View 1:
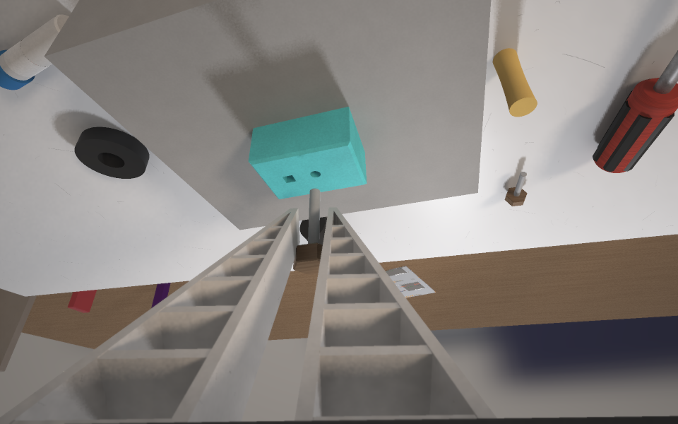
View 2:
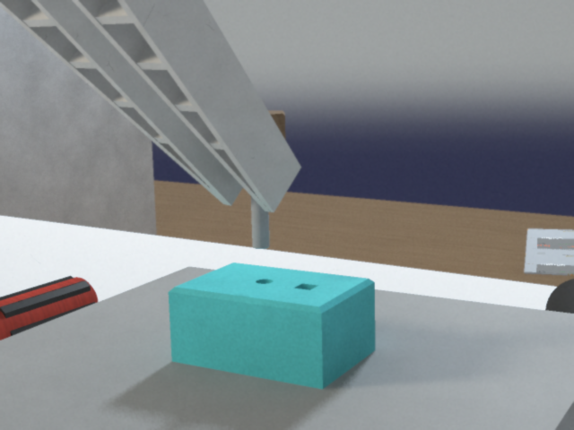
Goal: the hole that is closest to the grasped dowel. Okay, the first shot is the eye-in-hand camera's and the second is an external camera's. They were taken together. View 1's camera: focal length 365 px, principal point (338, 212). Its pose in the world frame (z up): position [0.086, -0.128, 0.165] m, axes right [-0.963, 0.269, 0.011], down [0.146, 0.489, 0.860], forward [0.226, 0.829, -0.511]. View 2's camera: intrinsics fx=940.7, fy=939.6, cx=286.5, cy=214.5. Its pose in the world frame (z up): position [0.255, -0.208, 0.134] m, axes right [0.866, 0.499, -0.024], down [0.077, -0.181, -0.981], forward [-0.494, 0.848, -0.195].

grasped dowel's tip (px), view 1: (315, 190)
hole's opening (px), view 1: (315, 174)
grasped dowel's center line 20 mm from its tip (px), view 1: (313, 232)
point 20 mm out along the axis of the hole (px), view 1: (314, 213)
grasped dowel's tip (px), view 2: (261, 247)
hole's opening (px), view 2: (264, 281)
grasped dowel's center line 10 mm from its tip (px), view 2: (260, 209)
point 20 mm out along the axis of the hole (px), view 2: (262, 206)
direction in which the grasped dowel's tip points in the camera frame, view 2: [0.02, 0.98, 0.19]
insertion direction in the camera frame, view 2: [0.02, 0.98, 0.19]
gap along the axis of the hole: 9.2 mm
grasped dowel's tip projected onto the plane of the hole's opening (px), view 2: (262, 281)
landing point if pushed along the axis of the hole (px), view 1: (315, 173)

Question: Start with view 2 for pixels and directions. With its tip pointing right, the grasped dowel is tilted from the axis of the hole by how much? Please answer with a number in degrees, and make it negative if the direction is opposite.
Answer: 0

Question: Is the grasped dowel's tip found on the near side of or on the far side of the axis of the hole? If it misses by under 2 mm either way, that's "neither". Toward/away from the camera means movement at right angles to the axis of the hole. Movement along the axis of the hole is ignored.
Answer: neither

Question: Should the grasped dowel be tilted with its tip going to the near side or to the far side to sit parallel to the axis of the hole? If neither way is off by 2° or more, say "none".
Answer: none
